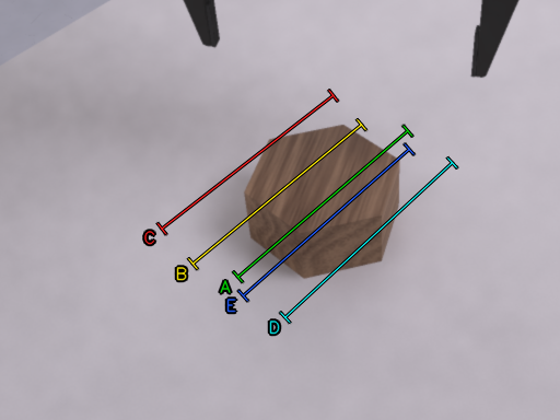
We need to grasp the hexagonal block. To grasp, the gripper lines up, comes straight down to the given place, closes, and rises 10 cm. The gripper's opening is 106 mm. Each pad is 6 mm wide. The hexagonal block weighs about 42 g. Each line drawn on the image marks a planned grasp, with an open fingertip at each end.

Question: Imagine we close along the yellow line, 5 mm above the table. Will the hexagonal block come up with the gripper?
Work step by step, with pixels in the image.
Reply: Open fingertips: (192, 263) and (361, 124)
Way in: clear.
The fingers overlap it by 21 mm from their tips.
They meet a corner or a slope.
That's too steep for friction to hold.
Answer: No
